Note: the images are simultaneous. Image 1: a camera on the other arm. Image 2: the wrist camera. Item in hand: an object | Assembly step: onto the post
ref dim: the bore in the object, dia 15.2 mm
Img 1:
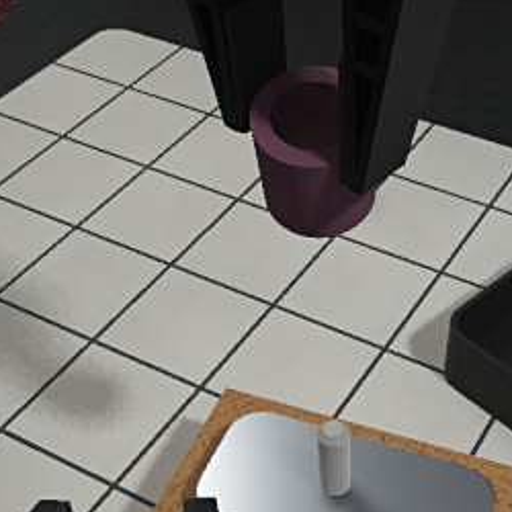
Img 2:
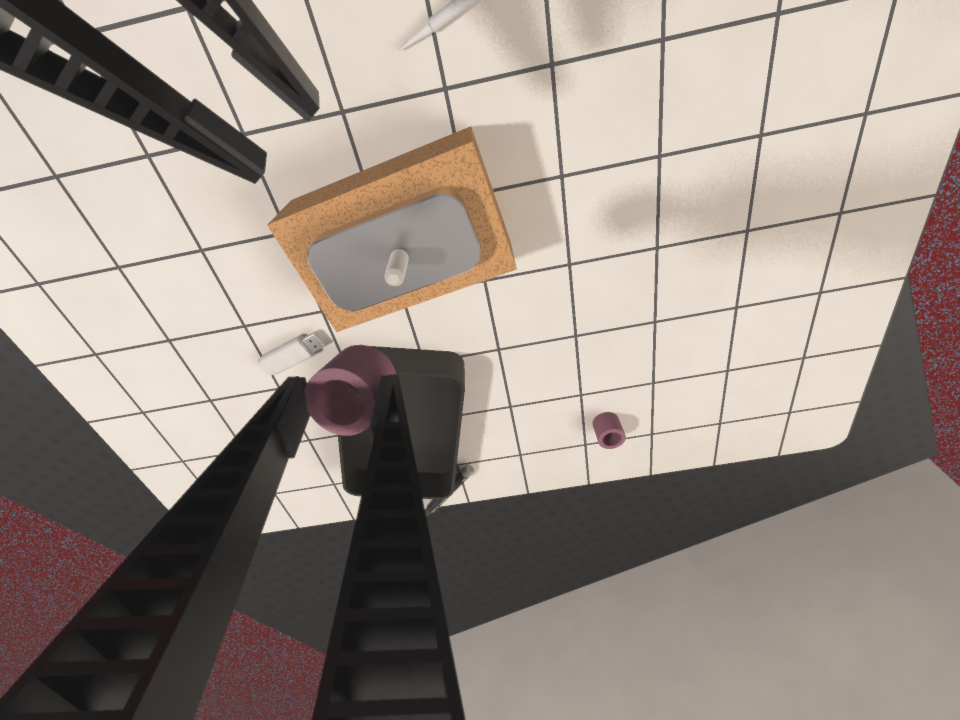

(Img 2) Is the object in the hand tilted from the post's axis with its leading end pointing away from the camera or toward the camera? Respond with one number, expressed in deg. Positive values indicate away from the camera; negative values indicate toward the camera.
9.7
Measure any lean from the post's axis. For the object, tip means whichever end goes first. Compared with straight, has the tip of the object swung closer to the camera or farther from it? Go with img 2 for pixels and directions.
farther
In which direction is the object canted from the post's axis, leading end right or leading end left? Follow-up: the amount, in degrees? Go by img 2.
Right, 13.5°
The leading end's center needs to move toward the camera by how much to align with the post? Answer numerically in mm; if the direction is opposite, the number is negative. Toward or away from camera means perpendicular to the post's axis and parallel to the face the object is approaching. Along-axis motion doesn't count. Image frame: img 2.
-1.4
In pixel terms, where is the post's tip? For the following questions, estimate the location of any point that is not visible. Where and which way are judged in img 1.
[333, 429]
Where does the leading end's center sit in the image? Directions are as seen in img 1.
[320, 191]
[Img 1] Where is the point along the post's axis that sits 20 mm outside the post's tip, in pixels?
[331, 380]
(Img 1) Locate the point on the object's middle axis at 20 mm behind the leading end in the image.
[313, 118]
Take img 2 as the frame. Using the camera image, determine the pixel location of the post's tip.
[393, 279]
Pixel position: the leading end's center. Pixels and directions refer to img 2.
[364, 375]
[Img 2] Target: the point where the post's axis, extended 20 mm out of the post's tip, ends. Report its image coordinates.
[388, 299]
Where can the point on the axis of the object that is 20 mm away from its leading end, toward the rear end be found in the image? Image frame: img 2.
[340, 401]
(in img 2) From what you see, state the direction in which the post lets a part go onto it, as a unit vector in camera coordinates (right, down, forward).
[-0.03, -0.58, 0.82]
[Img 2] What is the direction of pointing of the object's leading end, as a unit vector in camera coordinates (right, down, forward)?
[0.13, -0.37, 0.92]
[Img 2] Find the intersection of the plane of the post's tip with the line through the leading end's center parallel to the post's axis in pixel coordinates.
[392, 276]
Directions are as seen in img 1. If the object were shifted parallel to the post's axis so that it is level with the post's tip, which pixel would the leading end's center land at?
[330, 434]
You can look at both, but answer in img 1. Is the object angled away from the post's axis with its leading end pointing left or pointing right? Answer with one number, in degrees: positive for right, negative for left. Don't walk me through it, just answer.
2.1
